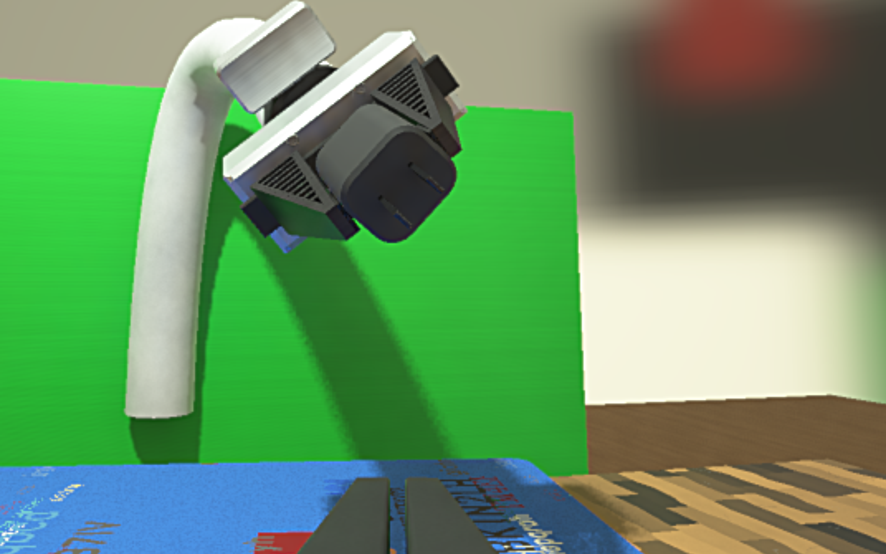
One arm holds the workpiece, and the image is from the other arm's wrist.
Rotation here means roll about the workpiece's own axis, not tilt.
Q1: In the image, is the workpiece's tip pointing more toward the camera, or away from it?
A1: Toward
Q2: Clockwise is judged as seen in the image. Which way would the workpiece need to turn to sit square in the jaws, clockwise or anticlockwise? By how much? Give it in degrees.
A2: 10° clockwise
